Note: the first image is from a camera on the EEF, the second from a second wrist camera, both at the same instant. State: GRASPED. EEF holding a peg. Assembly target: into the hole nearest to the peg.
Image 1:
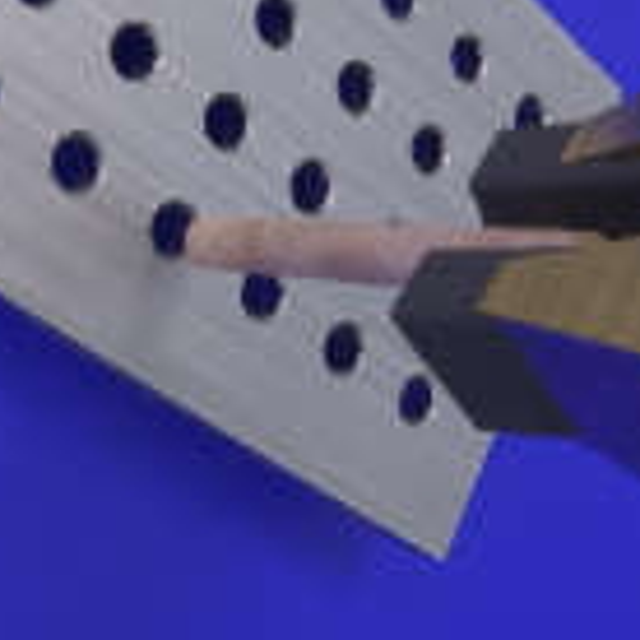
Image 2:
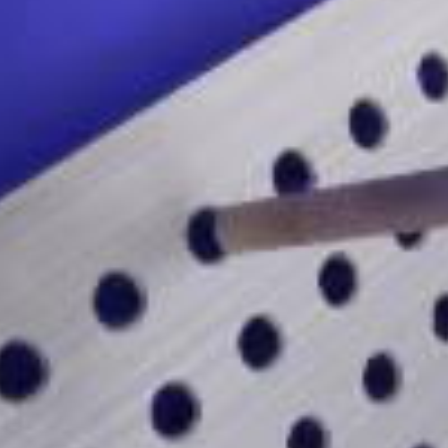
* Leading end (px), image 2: [234, 229]
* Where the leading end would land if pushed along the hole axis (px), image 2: [203, 231]
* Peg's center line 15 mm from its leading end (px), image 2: [332, 214]
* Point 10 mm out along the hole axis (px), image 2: [271, 233]
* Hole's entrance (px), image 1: [176, 231]
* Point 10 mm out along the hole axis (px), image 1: [233, 232]
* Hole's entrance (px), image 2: [211, 235]
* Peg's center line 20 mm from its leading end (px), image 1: [325, 251]
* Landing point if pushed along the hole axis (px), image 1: [177, 243]
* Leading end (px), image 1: [207, 243]

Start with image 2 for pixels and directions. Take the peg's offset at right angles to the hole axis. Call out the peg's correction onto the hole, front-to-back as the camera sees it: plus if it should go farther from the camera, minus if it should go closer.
+1 mm
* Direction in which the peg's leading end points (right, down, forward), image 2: [-0.66, 0.12, 0.74]
